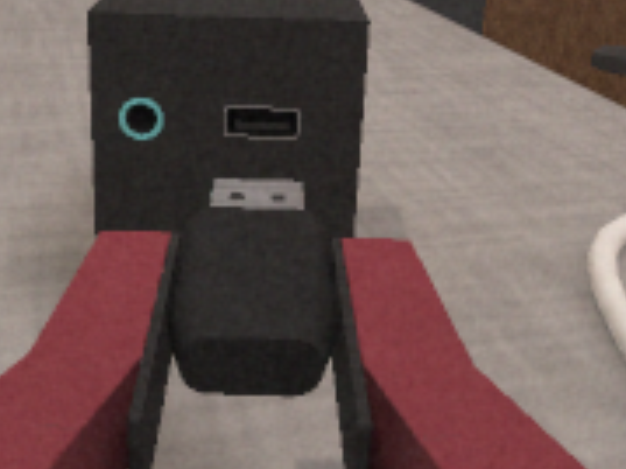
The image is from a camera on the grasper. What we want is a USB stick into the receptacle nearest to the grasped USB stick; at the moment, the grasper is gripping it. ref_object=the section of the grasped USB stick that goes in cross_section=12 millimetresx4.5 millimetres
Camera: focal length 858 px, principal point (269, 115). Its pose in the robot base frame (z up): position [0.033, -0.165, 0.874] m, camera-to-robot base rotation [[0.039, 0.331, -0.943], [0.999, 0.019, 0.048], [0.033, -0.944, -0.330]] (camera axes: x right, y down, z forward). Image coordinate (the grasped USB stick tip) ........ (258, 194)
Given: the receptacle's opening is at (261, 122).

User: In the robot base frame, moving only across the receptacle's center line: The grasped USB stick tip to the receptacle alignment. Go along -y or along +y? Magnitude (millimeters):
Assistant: 0 mm
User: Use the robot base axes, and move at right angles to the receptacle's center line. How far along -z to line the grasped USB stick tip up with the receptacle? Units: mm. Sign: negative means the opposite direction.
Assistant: 3
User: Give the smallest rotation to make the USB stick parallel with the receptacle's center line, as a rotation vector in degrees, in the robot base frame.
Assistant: [0, 0, 0]
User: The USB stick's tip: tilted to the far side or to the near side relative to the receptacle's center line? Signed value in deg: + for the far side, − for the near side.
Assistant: 0.0
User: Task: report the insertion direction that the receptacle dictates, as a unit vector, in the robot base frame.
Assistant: [-1.00, 0.04, 0.00]
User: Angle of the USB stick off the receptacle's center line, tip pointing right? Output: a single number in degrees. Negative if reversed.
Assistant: 0.2
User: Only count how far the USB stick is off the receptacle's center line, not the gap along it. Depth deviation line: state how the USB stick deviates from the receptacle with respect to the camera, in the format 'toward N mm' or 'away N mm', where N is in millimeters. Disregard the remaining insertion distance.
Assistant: toward 3 mm
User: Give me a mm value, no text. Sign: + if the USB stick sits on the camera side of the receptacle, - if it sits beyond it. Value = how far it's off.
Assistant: 3
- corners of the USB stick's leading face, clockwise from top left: (214, 177), (302, 180), (301, 210), (213, 208)
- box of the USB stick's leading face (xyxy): [213, 177, 302, 210]
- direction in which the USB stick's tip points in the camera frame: [0.00, -0.33, 0.94]
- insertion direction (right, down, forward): [0.00, -0.33, 0.94]
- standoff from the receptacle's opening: 36 mm
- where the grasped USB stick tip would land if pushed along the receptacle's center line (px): (260, 108)
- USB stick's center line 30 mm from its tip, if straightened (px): (254, 315)
